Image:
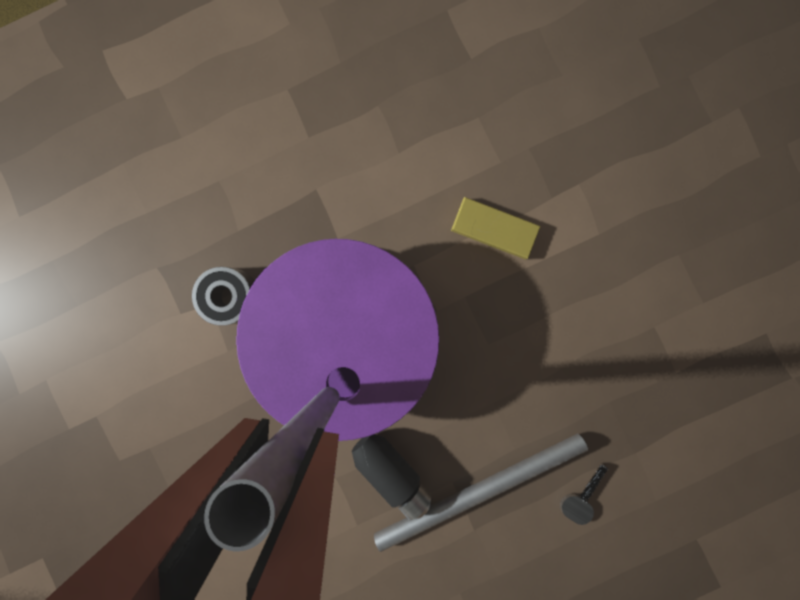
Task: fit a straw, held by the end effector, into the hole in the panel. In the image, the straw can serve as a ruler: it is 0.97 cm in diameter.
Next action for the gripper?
Swing the straw's tail end 4° left and 7° down in the image, pivoting on its tip. Move the straw 5.6 mm right and 5.0 mm up in the image. Then push it straight in.
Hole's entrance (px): [343, 384]
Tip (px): [329, 397]
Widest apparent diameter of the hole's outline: 34 px
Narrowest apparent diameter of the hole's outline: 34 px
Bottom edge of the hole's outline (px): [343, 401]
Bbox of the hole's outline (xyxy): [326, 367, 360, 400]
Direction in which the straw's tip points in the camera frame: [-0.08, 0.11, 0.99]
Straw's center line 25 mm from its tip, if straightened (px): [318, 414]
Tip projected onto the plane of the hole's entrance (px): [331, 394]
